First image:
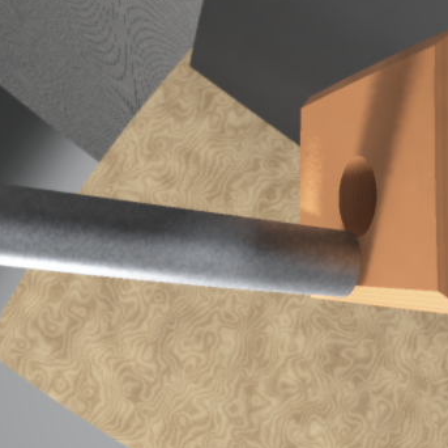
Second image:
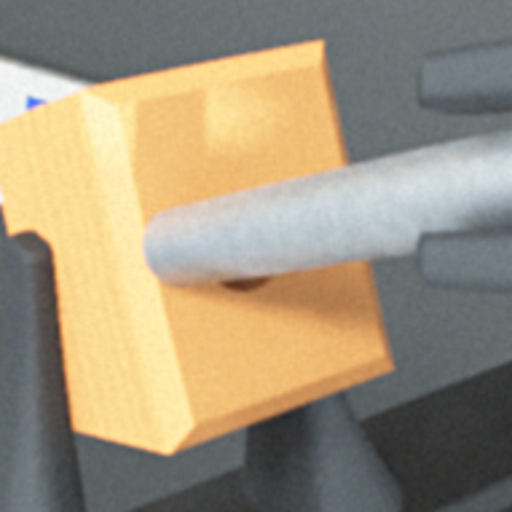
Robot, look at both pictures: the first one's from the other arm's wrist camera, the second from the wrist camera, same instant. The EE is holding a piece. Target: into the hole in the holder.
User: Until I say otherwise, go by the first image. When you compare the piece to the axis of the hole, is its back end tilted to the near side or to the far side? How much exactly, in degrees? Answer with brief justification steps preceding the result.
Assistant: If it were straight, the piece would be seen about 63° from end-on
It's seen about 65° from end-on
Its back end leans 65 - 63 = 2° to the far side, so its tip points to the near side
Final answer: far side, 2 degrees
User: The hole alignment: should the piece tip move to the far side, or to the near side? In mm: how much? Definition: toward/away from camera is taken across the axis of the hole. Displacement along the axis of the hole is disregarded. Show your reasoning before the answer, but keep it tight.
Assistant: The first image: tip at (345, 264), hole at (356, 196)
The second image: tip at (175, 248), hole at (243, 246)
Let g be the gap along the axis, d the offset away from the first image's camera, and s the offset downward in the first image
s ≈ 6.8 mm
In the first image it looks 0.9 mm out along the axis: 0.88 g + 0.47 d - 0.03 s = 0.9
In the second image it looks -0.2 mm across the axis (down is positive): -0.99 d + 0.16 s = -0.2
Solving: g = 0.6 mm, d = 1.3 mm
Final answer: near side, 1.3 mm
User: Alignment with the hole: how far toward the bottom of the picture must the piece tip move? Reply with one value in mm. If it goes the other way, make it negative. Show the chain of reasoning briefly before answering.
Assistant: Tip at (345, 264), hole at (356, 196)
Gap along the axis ≈ 0.6 mm
Pushed straight in, it lands at (351, 264)
Its miss has a component of 67.1 px toward the bottom of the picture
Scale that way ≈ 9.94 px/mm
Offset = 67.1 / 9.94 = 6.8 mm
Final answer: -6.8
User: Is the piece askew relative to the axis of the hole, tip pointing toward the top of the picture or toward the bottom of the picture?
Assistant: down
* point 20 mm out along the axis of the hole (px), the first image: (159, 193)
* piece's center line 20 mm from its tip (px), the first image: (150, 242)
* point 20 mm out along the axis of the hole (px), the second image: (367, 237)
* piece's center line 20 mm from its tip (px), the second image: (318, 220)
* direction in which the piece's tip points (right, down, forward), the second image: [-0.74, 0.05, 0.67]
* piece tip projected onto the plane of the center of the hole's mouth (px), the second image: (172, 248)
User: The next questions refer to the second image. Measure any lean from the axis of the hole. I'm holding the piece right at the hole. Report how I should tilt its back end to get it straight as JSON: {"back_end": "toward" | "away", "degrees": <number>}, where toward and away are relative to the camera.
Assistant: {"back_end": "toward", "degrees": 7}
